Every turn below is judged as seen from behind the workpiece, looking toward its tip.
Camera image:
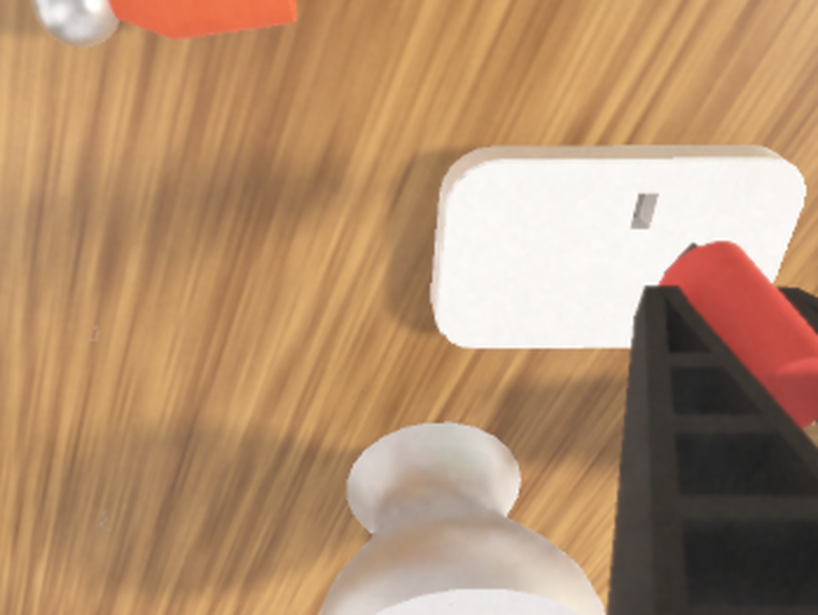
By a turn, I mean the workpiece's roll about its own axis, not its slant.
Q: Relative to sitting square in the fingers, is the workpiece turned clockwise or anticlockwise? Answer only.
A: clockwise
